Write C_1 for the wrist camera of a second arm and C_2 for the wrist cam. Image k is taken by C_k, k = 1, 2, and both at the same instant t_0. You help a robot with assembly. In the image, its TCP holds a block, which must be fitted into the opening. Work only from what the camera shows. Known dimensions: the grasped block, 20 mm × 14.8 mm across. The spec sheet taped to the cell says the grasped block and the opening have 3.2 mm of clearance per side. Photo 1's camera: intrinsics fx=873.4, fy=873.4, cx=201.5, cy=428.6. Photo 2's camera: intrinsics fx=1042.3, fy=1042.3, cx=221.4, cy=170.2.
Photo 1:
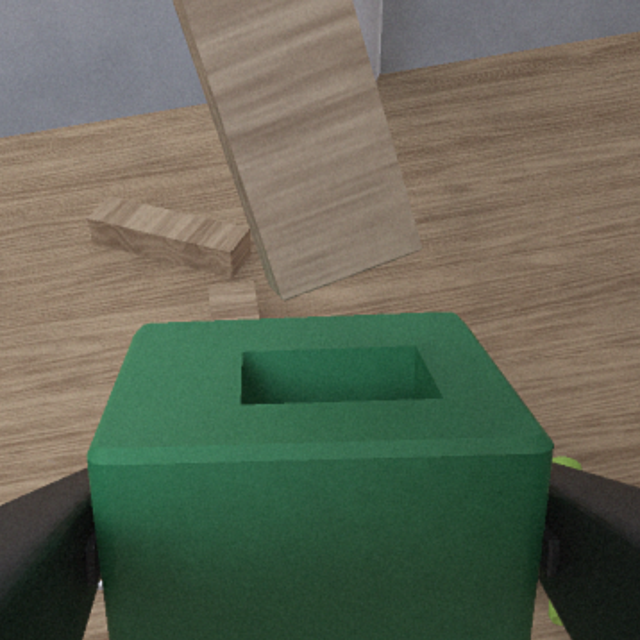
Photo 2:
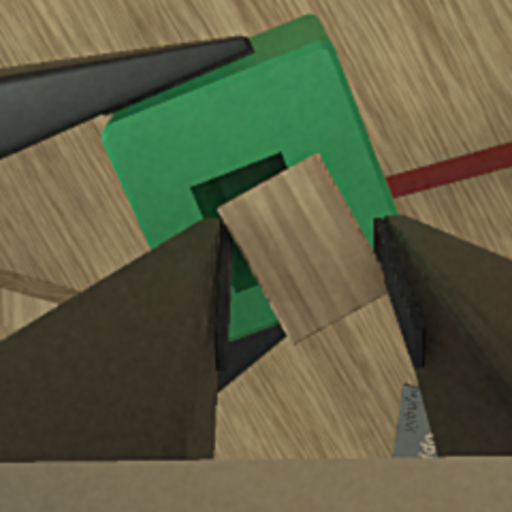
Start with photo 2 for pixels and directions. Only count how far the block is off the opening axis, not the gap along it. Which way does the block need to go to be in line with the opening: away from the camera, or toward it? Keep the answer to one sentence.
It needs to go away from the camera.
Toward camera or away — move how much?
0.7 mm away from the camera.
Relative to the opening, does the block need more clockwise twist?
Yes.
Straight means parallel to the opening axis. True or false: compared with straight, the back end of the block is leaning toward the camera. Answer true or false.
true
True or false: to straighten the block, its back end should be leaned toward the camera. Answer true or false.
false
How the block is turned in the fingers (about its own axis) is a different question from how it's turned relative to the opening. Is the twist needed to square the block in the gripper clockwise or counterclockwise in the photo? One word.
clockwise
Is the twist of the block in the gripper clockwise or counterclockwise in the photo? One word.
counterclockwise
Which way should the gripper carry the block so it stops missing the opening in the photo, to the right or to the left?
It should carry it to the left.
